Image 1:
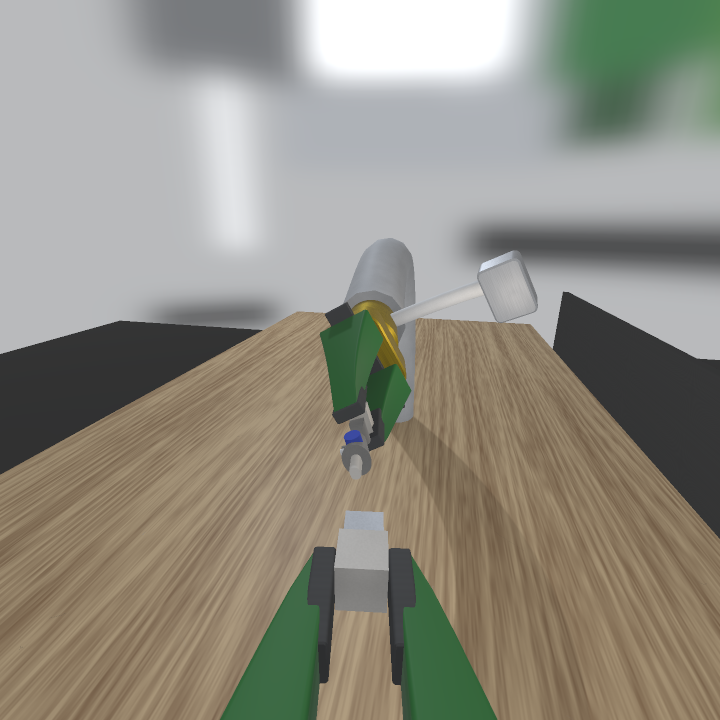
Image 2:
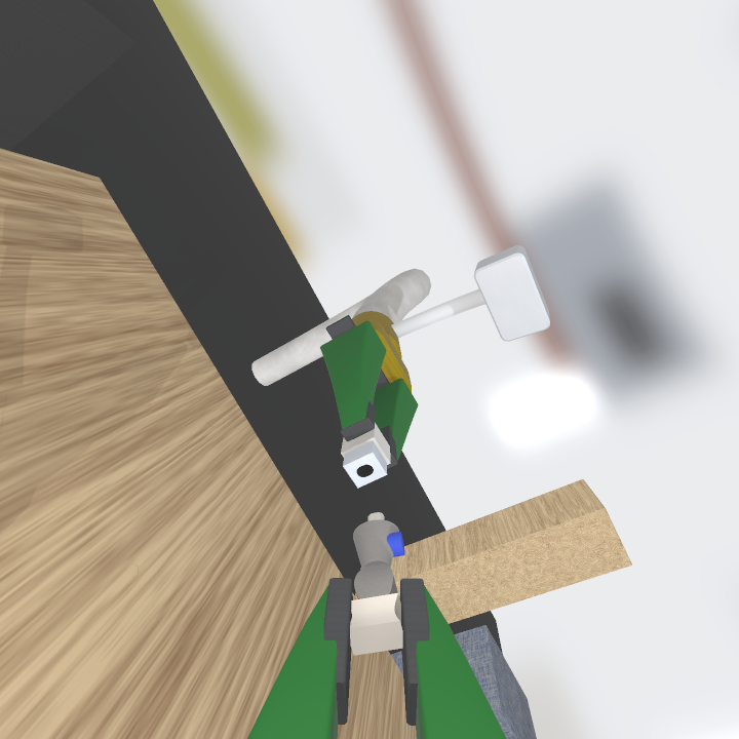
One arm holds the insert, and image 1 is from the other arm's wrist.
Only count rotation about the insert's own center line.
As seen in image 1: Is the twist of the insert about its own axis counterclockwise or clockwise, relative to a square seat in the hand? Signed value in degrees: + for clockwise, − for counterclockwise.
+13
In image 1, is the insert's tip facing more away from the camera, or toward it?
toward
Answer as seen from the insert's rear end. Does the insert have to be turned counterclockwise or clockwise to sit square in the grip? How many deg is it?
clockwise, 13°
